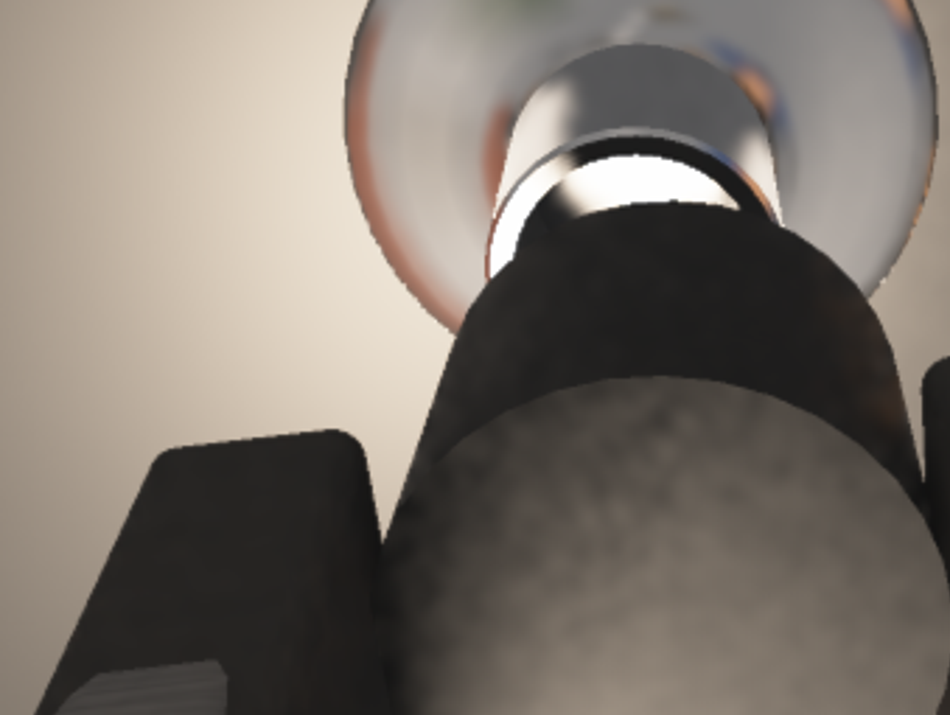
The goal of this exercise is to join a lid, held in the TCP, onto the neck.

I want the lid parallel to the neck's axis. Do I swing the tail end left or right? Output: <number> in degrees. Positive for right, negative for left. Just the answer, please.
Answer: 2
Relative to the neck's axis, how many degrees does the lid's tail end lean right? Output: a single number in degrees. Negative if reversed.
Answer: -2
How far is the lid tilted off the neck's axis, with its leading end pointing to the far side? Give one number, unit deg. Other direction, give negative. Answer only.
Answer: 3
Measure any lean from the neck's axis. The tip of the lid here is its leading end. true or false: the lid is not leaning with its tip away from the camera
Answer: false
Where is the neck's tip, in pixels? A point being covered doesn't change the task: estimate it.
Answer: (636, 274)
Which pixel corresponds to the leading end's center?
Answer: (671, 415)
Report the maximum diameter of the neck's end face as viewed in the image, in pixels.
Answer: 303
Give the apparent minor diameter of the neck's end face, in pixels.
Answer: 277
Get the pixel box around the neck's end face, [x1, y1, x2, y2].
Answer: [484, 129, 787, 408]
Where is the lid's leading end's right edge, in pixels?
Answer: (900, 421)
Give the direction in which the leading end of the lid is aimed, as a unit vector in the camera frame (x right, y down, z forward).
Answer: [0.03, -0.41, 0.91]
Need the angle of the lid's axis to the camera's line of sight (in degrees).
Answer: 26
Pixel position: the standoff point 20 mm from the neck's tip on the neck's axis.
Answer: (630, 432)
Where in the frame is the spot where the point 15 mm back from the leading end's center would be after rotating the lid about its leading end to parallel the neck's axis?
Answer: (672, 576)
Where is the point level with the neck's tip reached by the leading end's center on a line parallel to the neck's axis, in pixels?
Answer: (670, 278)
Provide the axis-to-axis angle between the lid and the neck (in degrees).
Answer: 3
